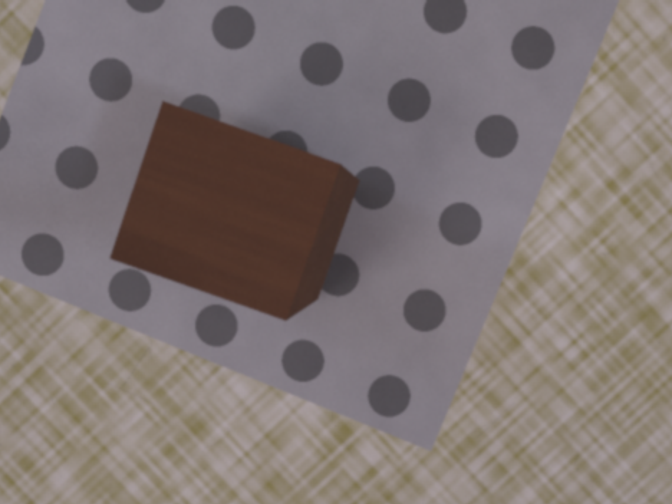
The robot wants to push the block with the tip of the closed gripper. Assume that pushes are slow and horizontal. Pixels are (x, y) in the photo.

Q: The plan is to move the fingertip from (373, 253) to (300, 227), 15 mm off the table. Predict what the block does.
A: It slides along with almost no turn.
